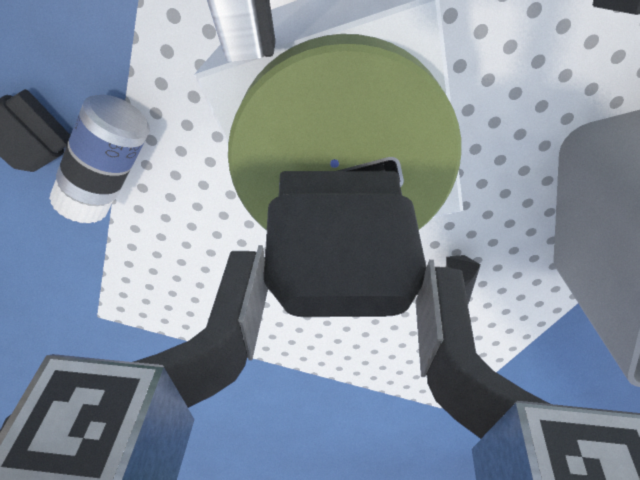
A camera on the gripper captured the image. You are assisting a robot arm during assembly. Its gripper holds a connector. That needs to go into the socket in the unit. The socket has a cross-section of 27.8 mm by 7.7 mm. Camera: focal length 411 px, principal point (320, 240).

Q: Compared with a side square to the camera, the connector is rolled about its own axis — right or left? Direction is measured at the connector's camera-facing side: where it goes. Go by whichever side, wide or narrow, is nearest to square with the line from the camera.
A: Right
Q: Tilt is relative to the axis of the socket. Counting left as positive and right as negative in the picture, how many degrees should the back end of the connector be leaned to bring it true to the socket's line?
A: 2°
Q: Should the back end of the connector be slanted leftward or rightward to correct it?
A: It should be slanted leftward.
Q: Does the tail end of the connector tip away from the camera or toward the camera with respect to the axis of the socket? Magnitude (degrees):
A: 16 degrees away
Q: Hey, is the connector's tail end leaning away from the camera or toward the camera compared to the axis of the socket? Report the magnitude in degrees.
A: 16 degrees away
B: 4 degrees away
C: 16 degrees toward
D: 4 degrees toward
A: A
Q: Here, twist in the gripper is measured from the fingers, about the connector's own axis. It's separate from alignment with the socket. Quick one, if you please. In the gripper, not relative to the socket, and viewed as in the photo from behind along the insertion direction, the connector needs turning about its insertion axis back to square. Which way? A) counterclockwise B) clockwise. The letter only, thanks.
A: A
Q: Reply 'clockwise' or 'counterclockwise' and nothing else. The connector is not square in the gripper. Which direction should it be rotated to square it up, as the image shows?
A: counterclockwise
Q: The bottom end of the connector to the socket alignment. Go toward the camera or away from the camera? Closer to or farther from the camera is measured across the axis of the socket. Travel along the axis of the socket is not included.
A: Away
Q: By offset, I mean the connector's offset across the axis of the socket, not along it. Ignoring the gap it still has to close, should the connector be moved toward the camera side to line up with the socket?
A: No
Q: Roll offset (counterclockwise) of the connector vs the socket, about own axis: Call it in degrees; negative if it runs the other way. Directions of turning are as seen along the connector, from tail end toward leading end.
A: -19
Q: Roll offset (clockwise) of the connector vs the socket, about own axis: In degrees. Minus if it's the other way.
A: +19
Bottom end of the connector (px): (338, 181)
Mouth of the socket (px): (341, 186)
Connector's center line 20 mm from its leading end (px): (343, 251)
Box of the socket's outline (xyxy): [283, 158, 401, 212]
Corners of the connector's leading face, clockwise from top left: (279, 170), (399, 170), (393, 192), (280, 191)
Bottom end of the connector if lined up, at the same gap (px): (342, 192)
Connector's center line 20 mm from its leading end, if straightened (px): (340, 233)
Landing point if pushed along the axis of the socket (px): (338, 175)
